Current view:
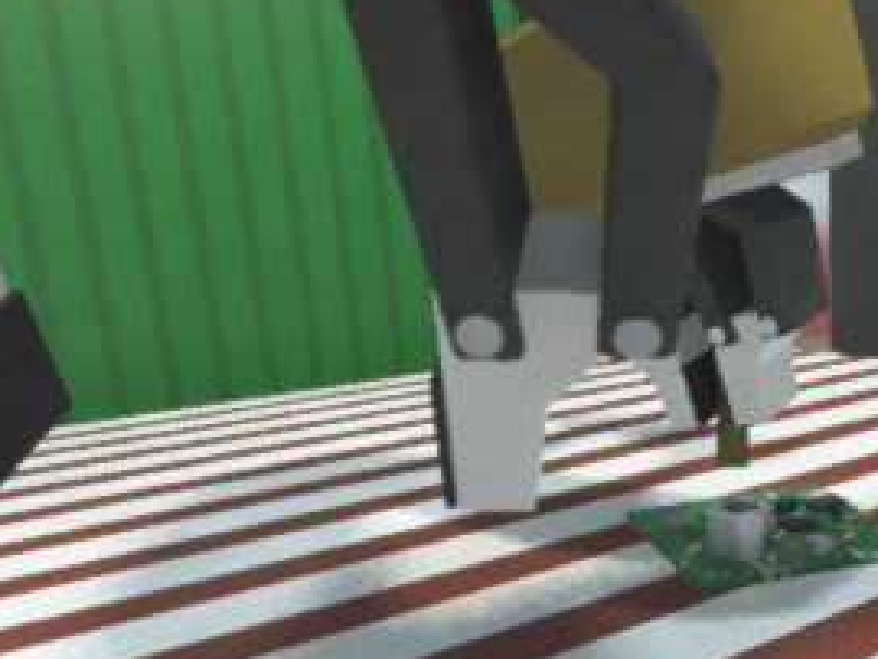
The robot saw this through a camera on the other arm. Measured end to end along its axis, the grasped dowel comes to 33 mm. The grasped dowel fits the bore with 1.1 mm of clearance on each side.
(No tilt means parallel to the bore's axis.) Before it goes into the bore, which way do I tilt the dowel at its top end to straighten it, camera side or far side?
Camera side
